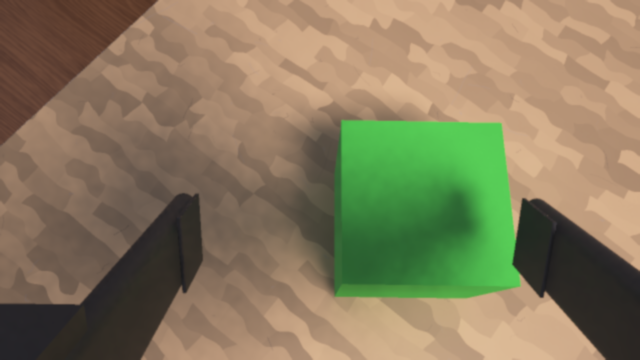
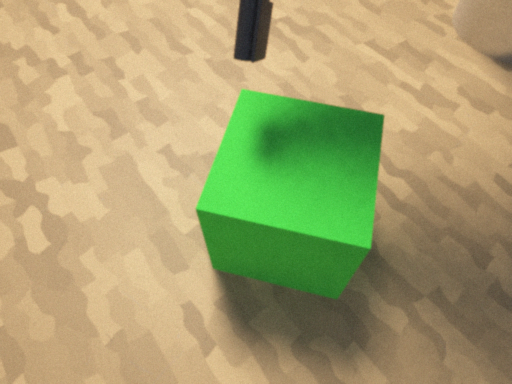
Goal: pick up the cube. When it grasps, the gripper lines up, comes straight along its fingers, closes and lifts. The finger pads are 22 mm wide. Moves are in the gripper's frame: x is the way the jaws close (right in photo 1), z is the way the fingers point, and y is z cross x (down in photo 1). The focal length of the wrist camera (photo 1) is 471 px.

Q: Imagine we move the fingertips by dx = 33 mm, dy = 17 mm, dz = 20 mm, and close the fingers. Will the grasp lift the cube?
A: Yes

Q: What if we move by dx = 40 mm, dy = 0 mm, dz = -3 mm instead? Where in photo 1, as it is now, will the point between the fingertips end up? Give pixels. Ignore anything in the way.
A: (492, 234)

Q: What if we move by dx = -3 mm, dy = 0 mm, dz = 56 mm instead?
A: (342, 177)

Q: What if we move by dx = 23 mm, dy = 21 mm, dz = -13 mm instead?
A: (439, 315)

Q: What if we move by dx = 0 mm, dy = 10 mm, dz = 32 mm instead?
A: (351, 221)

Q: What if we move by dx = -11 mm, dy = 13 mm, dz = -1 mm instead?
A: (321, 268)

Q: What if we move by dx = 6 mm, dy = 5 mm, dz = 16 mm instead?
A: (372, 225)

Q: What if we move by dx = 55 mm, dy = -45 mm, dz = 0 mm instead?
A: (563, 83)
